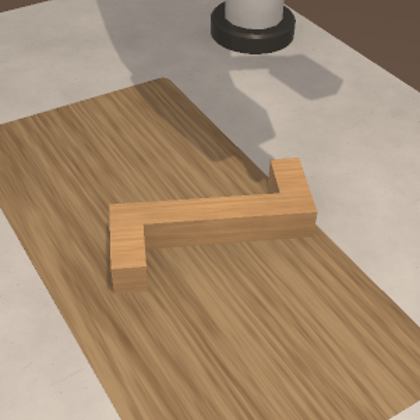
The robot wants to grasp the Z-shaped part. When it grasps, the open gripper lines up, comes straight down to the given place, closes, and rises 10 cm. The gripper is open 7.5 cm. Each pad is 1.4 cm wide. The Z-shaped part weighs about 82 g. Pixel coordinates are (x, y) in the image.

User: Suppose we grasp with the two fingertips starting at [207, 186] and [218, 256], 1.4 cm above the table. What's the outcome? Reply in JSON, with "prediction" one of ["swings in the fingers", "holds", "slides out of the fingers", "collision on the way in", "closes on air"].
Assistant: {"prediction": "holds"}
